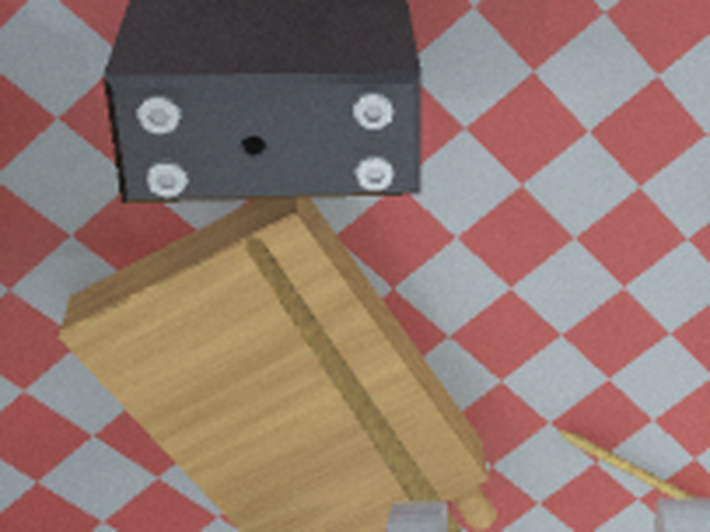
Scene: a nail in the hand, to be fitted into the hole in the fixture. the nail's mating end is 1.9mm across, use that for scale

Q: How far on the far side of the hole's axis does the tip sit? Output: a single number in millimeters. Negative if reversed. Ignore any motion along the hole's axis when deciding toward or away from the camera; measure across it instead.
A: +0.1
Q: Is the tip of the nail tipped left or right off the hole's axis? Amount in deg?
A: 19.2° left
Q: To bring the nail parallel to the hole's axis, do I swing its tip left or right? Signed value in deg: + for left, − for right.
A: -19.2
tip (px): [247, 235]
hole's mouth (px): [253, 147]
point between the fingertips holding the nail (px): [551, 520]
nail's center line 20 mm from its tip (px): [317, 339]
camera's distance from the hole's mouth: 14.2 cm
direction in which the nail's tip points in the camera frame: [-0.50, -0.47, 0.73]
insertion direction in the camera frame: [-0.18, -0.52, 0.83]
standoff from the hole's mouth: 19.1 mm
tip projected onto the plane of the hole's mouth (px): [254, 148]
